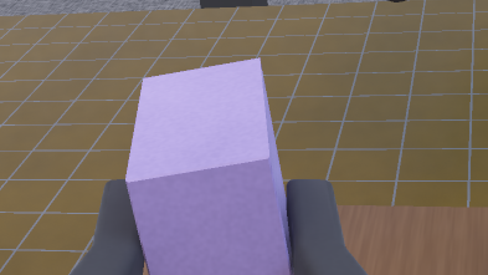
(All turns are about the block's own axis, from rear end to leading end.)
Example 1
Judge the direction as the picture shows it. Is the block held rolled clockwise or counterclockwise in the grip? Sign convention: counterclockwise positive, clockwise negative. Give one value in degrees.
11
